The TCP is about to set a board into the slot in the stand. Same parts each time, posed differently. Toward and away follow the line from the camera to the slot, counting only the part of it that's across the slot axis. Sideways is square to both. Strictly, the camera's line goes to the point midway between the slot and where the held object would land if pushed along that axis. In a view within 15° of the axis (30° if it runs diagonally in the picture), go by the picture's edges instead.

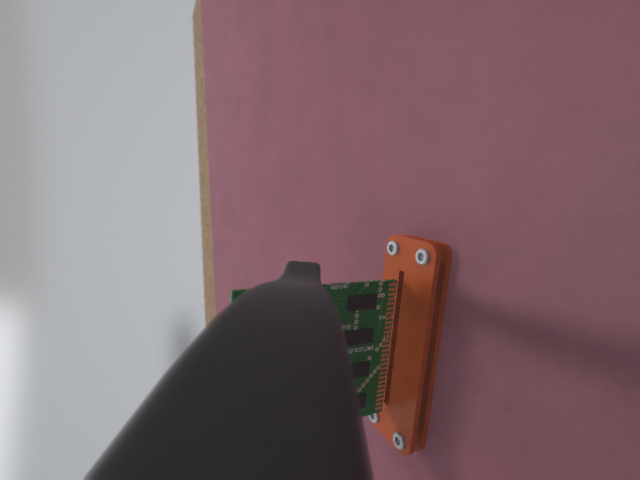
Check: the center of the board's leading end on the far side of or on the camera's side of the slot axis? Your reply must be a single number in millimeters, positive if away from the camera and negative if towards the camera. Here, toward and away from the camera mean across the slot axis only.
1.5

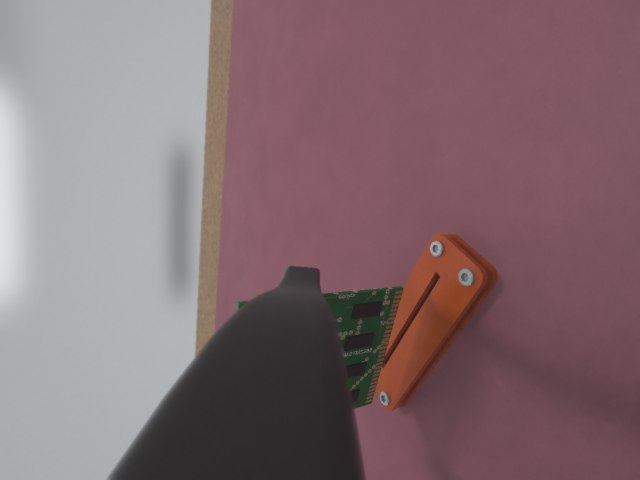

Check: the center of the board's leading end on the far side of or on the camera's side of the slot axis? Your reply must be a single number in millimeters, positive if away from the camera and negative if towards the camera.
3.2

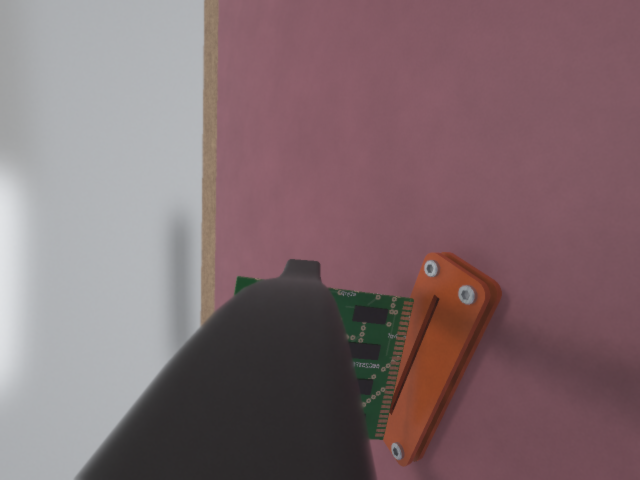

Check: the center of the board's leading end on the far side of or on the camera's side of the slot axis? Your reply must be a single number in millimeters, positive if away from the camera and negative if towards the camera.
3.0
